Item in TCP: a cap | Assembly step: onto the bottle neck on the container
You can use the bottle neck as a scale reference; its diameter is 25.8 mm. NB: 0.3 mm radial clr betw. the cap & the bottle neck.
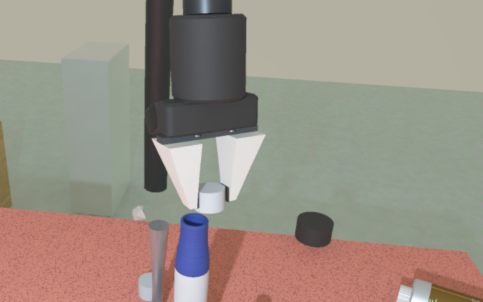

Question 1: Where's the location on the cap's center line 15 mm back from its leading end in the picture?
(209, 192)

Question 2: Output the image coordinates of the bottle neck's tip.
(194, 219)

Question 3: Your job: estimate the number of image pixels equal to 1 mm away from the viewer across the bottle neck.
0.6

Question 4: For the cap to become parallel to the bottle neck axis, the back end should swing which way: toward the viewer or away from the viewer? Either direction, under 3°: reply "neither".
Toward

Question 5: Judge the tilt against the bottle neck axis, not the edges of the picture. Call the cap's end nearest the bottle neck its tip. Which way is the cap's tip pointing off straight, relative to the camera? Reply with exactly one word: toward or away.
toward

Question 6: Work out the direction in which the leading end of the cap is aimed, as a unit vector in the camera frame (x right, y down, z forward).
[0.02, 0.96, 0.29]

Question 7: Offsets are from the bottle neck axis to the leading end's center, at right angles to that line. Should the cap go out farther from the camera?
No

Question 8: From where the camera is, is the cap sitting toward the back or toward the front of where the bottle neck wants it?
back

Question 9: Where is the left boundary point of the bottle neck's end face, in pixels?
(181, 219)

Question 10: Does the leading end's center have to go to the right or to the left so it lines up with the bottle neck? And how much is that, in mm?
Left, 12.8 mm

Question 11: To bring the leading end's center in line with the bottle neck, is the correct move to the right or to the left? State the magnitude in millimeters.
Left, 12.8 mm

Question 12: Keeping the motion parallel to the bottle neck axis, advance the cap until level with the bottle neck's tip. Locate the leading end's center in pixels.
(208, 217)

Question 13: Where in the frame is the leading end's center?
(209, 207)
